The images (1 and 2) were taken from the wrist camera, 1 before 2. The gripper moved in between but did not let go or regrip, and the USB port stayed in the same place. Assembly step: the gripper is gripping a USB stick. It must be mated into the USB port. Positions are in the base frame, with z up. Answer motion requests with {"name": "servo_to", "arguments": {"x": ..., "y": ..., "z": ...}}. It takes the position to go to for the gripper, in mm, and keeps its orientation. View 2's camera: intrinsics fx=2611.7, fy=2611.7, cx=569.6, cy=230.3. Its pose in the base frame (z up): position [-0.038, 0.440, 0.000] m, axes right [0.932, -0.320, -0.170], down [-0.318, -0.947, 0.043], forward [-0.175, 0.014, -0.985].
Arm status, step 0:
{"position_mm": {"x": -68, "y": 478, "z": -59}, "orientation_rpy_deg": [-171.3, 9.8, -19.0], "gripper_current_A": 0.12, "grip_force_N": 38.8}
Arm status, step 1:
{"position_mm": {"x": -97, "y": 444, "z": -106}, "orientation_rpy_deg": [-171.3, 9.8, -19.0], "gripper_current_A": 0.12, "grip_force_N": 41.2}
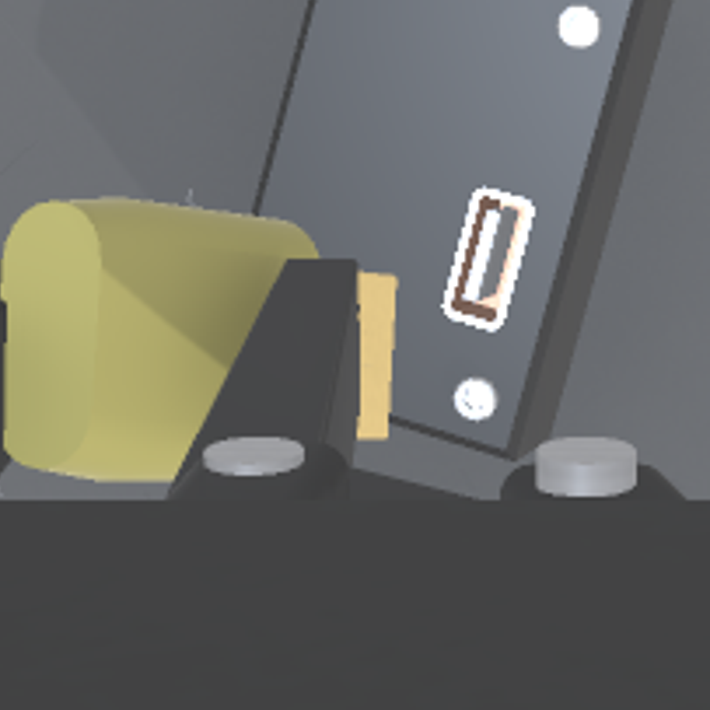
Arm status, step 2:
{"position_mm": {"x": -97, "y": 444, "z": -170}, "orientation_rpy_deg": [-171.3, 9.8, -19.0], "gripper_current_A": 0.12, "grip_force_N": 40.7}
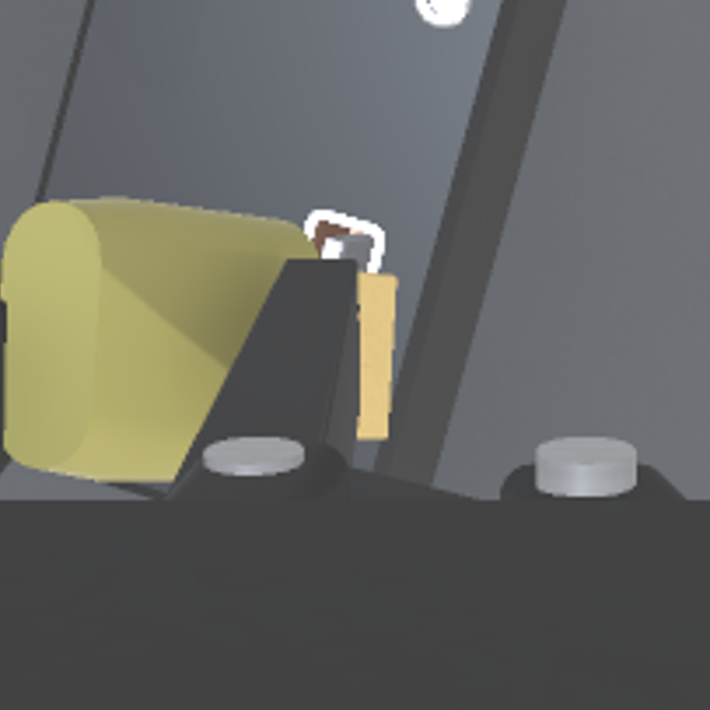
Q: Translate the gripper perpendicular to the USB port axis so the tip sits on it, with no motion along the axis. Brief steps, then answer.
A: Now at {"x": -97, "y": 444, "z": -170}
Move by {"x": -6, "y": 5, "z": 0}
x: -97 - 6 = -103
y: 444 + 5 = 449
z: -170 + 0 = -170
=> {"name": "servo_to", "arguments": {"x": -103, "y": 449, "z": -170}}
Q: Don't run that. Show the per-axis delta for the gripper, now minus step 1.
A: {"x": 0, "y": 0, "z": -64}
